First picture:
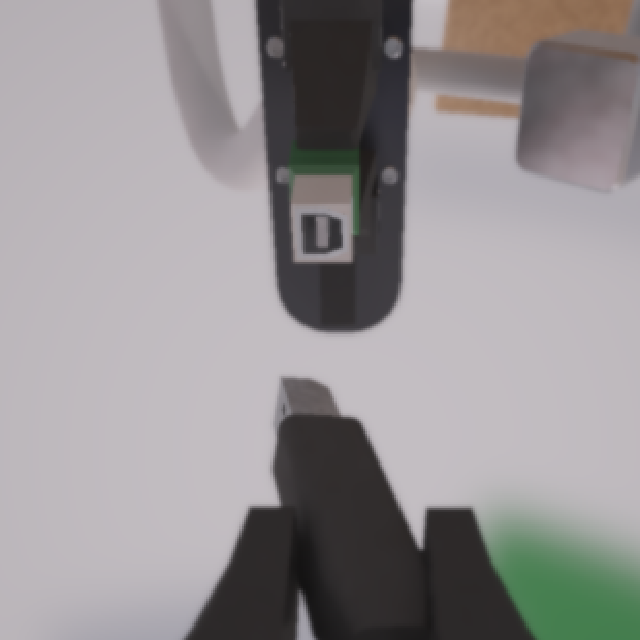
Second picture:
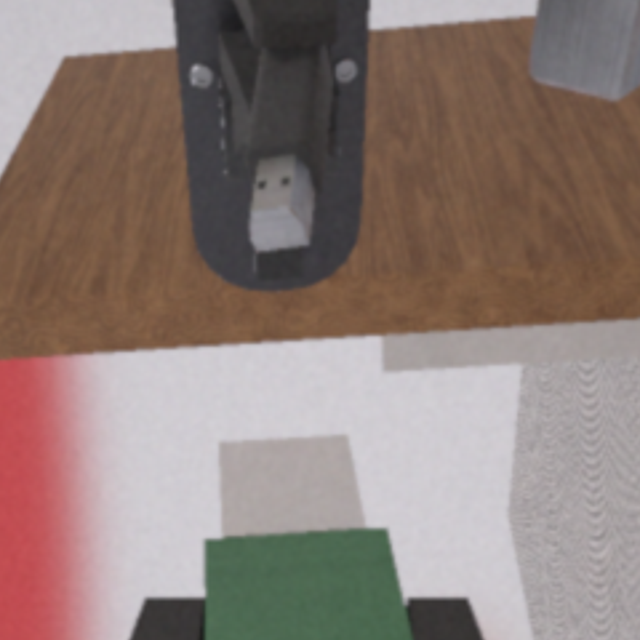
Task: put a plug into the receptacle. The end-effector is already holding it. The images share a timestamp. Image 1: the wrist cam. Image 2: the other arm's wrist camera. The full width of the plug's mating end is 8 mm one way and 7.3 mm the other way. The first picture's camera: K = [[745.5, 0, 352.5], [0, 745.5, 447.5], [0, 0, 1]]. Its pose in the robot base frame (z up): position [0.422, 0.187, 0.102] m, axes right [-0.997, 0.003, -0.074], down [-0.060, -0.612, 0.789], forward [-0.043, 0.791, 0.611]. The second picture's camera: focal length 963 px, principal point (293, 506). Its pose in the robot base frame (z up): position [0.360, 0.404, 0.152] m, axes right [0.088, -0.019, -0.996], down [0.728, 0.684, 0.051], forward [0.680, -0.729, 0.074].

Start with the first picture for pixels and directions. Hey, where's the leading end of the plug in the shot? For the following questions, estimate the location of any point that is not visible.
(301, 401)
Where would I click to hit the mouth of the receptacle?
(322, 233)
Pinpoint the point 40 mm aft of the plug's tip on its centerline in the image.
(369, 598)
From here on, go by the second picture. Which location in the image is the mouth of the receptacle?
(284, 484)
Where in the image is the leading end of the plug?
(276, 229)
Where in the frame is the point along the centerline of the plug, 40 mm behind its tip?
(297, 67)
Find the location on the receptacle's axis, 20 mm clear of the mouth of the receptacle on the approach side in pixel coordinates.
(271, 370)
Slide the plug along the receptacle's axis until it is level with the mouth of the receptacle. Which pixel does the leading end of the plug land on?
(314, 487)
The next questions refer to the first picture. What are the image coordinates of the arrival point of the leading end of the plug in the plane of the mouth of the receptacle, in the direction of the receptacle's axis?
(318, 219)
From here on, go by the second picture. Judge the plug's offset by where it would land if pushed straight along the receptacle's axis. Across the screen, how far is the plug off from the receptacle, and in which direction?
3 mm to the right
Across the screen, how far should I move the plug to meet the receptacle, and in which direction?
3 mm to the left
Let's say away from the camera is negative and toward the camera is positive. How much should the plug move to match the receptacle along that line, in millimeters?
+1 mm
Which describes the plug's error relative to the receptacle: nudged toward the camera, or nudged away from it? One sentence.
It's nudged away from the camera.
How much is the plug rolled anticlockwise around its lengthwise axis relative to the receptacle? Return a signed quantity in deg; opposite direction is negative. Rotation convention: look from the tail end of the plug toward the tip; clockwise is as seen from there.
-13
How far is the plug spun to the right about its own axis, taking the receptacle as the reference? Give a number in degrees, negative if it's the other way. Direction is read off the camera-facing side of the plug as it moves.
-13
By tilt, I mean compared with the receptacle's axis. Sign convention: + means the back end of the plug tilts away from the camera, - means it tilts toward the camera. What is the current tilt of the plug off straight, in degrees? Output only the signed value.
-13
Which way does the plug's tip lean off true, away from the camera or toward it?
Away
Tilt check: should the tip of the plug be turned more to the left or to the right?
right
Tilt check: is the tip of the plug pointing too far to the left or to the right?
left
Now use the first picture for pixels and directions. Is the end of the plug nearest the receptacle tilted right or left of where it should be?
left
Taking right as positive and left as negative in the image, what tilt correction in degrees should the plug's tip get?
13°
